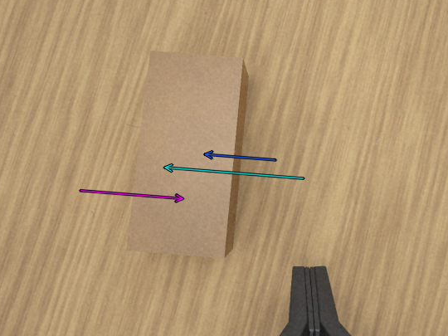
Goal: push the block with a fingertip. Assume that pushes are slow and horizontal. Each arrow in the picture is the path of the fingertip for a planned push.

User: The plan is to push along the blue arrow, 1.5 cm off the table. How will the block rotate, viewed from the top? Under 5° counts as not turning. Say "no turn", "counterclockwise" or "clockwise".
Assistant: no turn
